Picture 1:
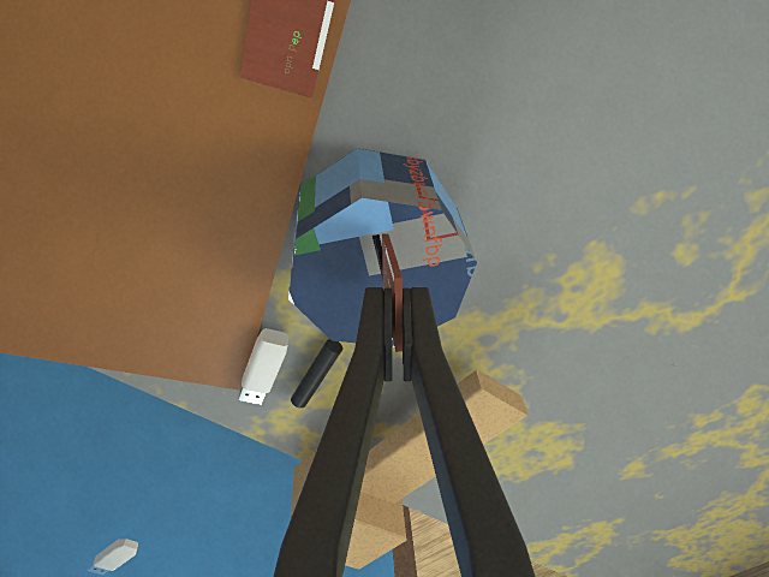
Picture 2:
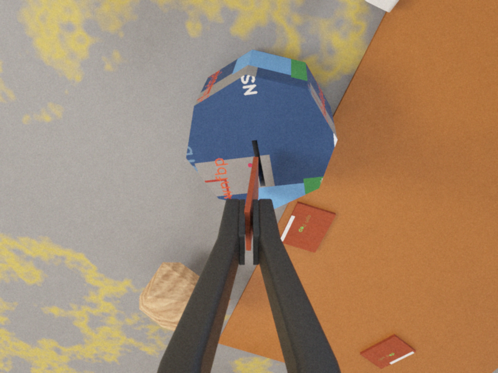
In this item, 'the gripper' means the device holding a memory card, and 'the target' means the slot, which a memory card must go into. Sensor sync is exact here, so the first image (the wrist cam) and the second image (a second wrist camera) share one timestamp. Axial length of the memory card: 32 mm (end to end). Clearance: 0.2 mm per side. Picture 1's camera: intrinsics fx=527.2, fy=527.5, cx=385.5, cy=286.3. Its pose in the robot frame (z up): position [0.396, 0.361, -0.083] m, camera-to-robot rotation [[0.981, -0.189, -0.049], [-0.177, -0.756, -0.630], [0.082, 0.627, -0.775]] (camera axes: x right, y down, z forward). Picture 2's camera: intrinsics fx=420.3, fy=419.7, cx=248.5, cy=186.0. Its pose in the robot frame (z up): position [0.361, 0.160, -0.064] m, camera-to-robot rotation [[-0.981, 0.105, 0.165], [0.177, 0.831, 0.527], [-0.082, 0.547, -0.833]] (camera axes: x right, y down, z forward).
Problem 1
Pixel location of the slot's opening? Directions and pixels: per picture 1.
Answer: [382, 263]
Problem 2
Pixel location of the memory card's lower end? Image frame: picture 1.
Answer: [385, 267]
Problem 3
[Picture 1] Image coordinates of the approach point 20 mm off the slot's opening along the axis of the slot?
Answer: [387, 301]
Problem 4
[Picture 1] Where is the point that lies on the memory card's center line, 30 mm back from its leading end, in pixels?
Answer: [398, 313]
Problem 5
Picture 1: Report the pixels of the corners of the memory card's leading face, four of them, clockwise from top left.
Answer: [381, 233], [388, 233], [389, 298], [383, 298]
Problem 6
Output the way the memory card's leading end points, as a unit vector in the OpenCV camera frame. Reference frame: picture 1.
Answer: [-0.12, -0.47, 0.88]
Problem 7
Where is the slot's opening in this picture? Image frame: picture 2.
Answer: [258, 163]
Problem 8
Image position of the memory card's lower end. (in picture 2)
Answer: [256, 177]
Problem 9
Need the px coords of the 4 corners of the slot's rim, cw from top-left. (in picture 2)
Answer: [251, 140], [256, 139], [265, 185], [260, 186]
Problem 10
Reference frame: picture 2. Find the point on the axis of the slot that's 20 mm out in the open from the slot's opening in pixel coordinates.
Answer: [255, 188]
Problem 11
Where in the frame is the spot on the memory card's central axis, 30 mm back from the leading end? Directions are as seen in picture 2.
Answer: [248, 228]
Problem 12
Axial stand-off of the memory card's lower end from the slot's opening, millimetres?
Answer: 6.3 mm
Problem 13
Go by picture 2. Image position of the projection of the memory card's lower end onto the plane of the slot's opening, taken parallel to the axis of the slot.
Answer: [257, 169]
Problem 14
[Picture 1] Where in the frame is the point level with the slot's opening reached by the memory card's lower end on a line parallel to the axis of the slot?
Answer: [384, 256]
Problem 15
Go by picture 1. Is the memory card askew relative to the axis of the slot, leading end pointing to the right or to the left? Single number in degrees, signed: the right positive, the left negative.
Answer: -3
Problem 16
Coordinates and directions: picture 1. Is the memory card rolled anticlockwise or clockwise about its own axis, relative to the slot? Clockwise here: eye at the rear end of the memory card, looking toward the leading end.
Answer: Clockwise
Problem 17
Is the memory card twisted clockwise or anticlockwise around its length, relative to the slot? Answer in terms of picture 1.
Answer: Clockwise
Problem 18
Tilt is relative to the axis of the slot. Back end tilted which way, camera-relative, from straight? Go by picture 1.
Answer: Toward the camera.
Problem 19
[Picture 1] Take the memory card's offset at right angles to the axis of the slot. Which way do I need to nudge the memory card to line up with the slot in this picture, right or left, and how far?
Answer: Left, 1.1 mm
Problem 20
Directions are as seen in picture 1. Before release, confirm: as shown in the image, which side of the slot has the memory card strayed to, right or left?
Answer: Right
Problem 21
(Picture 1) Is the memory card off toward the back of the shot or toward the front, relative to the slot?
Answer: Toward the front
